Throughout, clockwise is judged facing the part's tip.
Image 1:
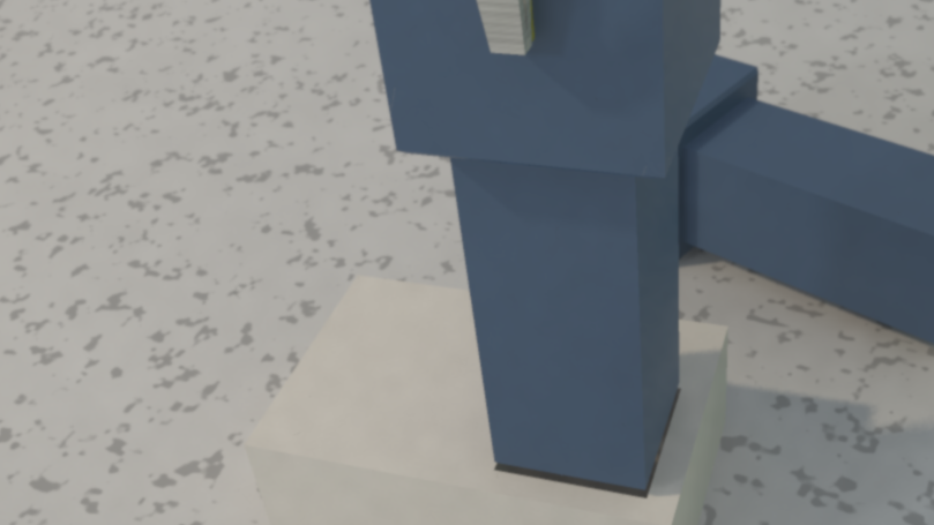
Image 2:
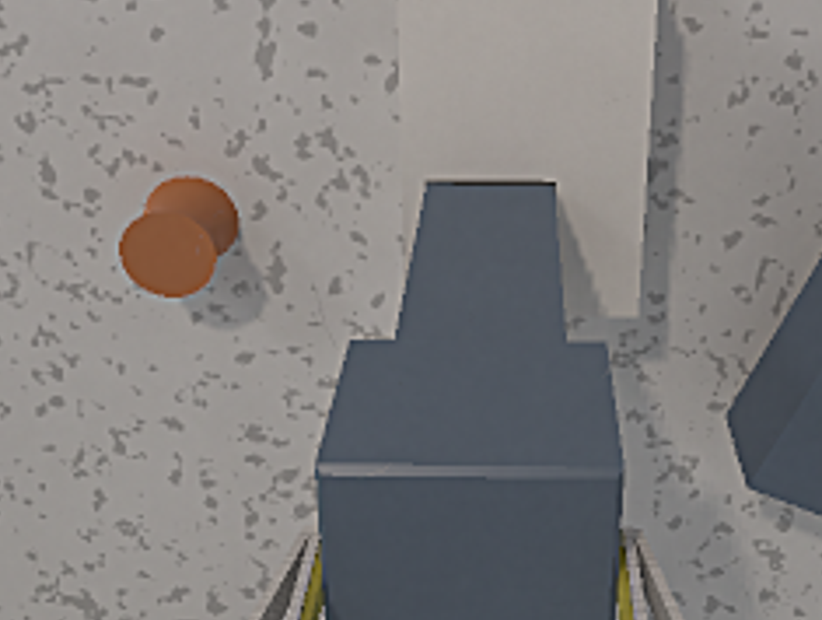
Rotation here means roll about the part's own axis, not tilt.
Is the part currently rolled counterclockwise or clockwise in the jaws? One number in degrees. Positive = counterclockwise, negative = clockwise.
0.0
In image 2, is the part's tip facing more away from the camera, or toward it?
Away
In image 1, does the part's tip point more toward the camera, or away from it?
Away
